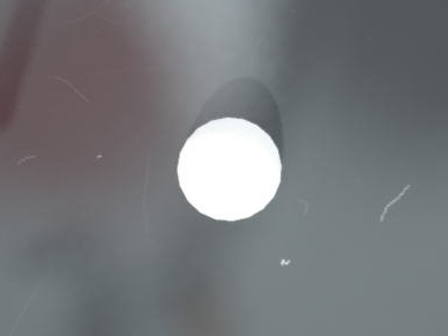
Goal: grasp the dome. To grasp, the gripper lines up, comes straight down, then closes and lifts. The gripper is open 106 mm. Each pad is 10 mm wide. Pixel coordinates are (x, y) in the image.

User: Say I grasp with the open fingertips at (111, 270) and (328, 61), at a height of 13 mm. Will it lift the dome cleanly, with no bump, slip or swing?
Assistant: No
